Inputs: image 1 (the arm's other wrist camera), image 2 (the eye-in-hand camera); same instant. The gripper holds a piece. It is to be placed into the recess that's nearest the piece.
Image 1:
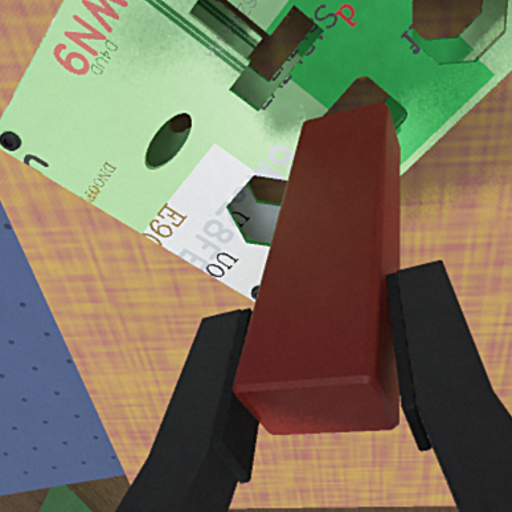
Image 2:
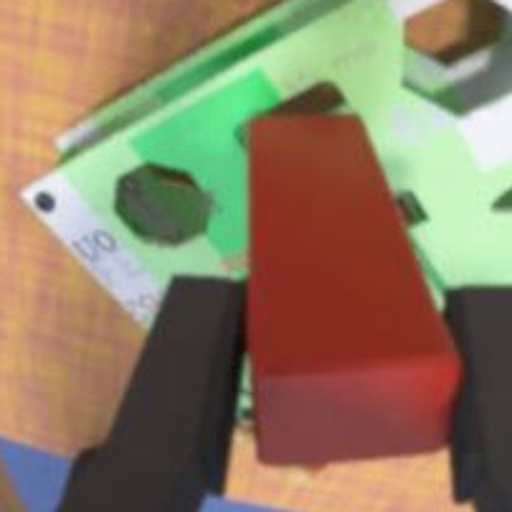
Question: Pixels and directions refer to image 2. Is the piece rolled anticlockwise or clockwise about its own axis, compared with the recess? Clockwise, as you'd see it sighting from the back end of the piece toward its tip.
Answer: clockwise

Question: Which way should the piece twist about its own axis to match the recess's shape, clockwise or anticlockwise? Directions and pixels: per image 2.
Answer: anticlockwise

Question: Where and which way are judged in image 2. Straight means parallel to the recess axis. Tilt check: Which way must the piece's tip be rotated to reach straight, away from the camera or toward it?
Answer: The tip must be rotated 9° toward the camera.

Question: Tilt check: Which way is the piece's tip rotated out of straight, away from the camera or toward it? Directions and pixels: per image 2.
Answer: The tip is rotated 9° away from the camera.

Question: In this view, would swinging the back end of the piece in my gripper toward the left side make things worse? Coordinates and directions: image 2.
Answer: No

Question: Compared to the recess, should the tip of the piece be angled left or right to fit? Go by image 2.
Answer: Right.

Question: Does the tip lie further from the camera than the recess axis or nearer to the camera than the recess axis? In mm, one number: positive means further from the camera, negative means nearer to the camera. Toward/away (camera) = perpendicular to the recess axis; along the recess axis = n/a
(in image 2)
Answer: 0

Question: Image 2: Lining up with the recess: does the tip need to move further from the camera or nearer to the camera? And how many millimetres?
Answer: 0 mm

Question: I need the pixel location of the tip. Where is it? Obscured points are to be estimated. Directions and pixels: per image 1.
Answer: (351, 135)

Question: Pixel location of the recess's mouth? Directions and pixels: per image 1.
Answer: (356, 126)

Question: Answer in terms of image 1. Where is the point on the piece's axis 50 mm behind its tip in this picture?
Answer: (334, 267)

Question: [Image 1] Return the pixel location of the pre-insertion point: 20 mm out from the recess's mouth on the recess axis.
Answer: (358, 157)

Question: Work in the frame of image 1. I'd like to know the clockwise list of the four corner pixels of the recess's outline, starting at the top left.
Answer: (362, 71), (411, 113), (350, 175), (302, 138)

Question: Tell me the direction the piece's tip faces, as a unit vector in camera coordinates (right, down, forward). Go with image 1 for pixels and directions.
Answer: [0.11, -0.66, 0.75]

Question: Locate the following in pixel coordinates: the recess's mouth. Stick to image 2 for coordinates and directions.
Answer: (301, 136)

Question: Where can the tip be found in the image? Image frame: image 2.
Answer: (305, 151)

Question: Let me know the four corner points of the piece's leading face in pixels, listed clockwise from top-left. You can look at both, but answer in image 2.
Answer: (250, 118), (359, 115), (357, 181), (253, 185)

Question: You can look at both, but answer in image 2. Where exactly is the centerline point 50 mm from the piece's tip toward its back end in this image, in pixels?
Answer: (329, 278)

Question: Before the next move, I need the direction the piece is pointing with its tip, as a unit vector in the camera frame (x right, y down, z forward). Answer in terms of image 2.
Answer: [-0.13, -0.40, 0.91]

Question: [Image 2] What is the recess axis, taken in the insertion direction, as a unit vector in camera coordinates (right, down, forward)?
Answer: [0.01, -0.52, 0.86]

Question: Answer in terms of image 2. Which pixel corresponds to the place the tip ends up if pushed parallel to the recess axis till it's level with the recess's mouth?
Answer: (307, 137)

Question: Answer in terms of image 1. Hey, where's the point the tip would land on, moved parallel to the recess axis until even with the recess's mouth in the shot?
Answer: (351, 127)

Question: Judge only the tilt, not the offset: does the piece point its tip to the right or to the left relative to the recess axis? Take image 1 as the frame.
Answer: right

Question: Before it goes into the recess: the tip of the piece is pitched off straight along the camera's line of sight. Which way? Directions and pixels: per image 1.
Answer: Toward the lens

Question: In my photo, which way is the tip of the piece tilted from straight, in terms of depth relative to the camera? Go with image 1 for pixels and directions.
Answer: Toward the camera
